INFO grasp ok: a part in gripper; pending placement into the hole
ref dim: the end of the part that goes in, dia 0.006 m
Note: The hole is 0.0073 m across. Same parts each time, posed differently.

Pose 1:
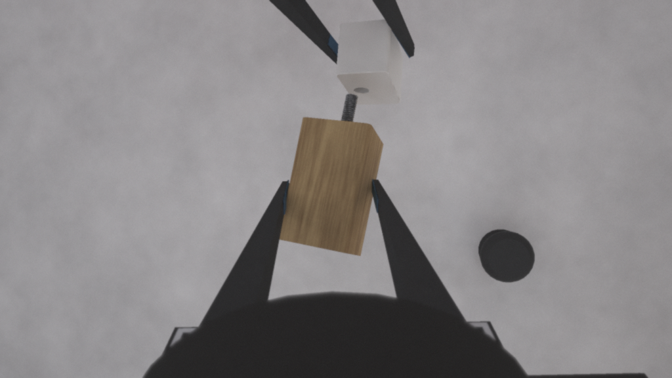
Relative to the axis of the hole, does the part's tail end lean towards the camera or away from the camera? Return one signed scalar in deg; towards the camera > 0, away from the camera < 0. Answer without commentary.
0
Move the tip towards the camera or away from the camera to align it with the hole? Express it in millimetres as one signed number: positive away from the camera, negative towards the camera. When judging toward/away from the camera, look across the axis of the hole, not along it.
3.6
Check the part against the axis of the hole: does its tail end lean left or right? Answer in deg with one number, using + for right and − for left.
-7
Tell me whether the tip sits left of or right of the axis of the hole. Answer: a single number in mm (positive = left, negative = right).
4.3
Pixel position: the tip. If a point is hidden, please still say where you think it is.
[352, 95]
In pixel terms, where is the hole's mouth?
[361, 90]

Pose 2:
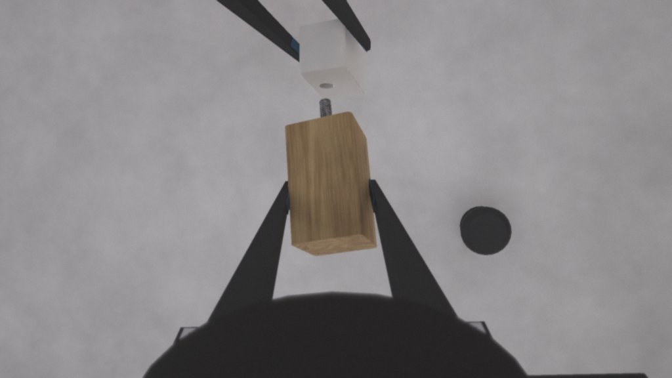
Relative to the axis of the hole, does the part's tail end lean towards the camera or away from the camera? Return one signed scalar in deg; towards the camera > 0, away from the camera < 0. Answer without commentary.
11
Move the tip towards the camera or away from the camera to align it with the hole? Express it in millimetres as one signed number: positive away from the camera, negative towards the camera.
10.5
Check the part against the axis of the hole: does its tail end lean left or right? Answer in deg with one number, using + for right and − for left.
3
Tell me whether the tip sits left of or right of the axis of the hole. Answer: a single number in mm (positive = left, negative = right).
0.7
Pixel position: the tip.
[325, 101]
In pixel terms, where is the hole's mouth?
[326, 86]

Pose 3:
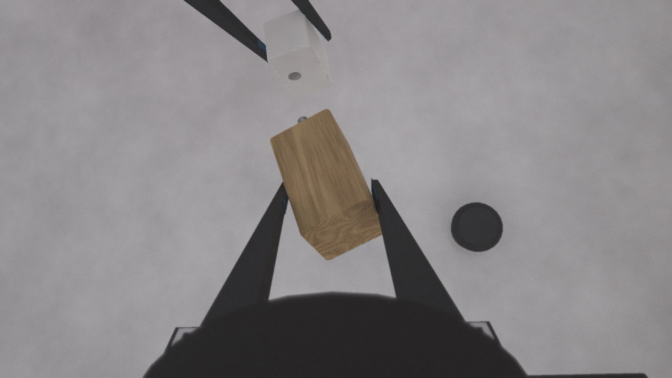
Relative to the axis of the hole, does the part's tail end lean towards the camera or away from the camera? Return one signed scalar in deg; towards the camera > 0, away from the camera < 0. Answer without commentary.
16
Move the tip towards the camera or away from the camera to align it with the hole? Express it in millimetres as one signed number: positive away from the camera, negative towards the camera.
1.2
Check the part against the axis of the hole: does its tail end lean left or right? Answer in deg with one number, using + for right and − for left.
9
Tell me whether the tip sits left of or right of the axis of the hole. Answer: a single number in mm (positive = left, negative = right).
-0.8
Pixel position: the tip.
[302, 120]
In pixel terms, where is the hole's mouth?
[294, 76]

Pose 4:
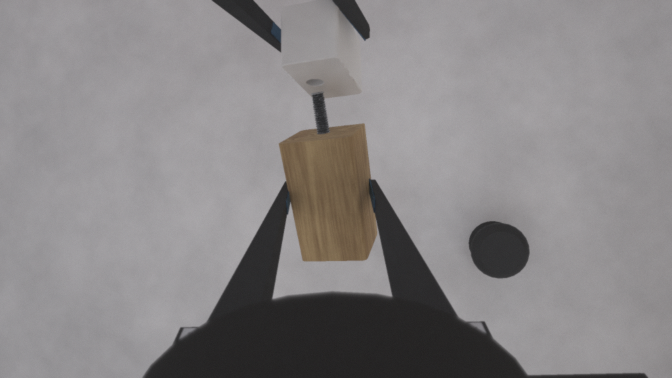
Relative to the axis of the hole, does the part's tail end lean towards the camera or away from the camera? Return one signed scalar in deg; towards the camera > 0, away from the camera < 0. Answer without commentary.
-25
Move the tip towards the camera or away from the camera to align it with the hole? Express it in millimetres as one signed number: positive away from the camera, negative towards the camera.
-3.3
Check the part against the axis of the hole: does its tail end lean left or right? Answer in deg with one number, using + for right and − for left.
8
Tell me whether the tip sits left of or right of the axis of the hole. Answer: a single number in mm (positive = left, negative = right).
-0.9
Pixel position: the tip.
[317, 92]
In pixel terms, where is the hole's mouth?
[315, 82]

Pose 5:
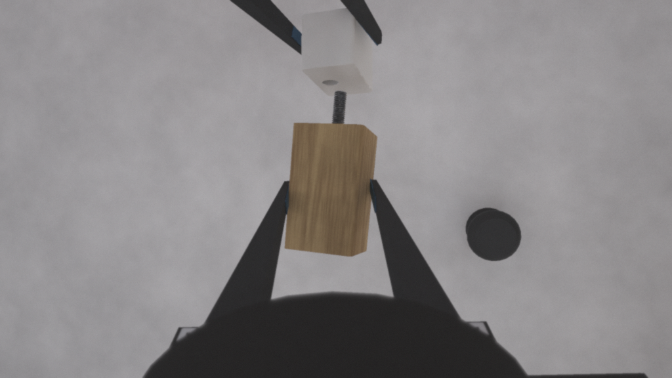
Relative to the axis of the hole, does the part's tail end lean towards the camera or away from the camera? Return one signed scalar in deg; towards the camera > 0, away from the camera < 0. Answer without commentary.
-3
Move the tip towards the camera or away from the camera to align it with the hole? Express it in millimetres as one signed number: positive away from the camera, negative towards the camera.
1.0
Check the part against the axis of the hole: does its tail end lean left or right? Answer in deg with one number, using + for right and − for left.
-4
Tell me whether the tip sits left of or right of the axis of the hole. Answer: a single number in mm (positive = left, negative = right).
-4.8
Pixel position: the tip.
[340, 92]
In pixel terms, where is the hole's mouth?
[330, 82]

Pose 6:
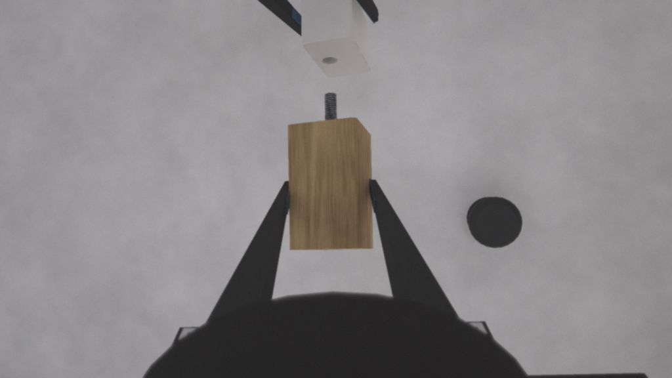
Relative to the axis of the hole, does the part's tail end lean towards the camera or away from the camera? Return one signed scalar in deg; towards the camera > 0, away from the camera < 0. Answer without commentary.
0
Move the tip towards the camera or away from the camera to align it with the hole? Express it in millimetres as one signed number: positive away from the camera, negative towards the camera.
0.0
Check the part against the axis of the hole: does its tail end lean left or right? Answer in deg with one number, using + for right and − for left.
0
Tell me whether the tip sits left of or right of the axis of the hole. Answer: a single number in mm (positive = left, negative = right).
0.0
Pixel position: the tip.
[330, 94]
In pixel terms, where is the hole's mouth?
[329, 60]

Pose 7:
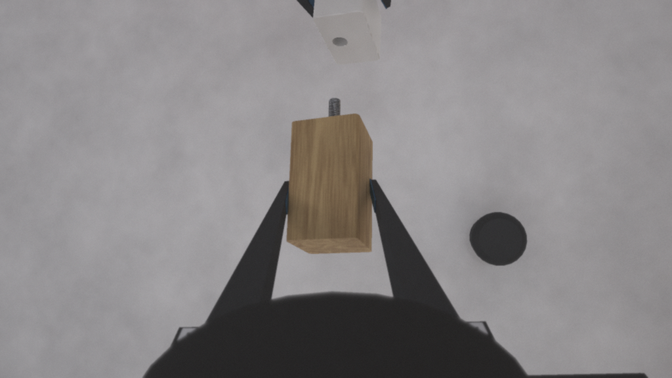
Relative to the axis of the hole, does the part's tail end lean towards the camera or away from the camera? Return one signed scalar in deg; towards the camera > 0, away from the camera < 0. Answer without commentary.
4
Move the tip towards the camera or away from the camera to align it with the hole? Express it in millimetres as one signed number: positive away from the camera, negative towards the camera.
-10.6
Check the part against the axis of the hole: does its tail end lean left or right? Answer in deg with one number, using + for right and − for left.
2
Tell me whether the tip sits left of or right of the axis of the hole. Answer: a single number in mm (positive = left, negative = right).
0.4
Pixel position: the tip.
[334, 100]
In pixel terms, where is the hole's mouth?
[339, 42]

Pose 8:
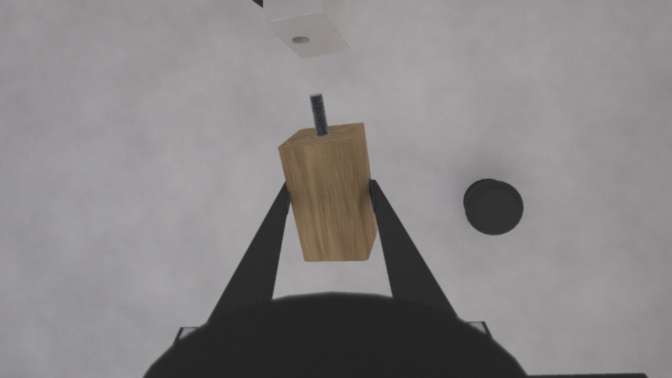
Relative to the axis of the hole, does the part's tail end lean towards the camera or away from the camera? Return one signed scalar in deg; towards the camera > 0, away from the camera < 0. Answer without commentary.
-24
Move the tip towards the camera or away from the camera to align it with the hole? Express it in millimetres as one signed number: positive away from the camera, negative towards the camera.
-9.5
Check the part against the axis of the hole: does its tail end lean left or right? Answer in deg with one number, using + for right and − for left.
8
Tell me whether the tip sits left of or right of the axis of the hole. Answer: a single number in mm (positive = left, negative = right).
-5.1
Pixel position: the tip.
[315, 94]
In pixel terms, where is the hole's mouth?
[300, 40]
